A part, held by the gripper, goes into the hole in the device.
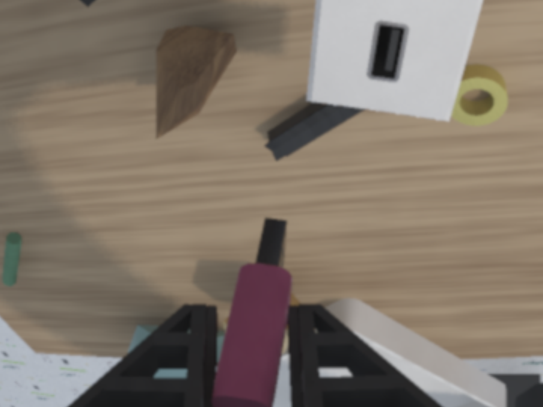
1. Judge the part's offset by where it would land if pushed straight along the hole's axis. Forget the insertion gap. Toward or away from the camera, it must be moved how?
Toward the camera
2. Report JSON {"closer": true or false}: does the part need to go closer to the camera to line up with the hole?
{"closer": true}
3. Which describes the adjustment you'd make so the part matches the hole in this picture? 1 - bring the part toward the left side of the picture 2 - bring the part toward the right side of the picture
2
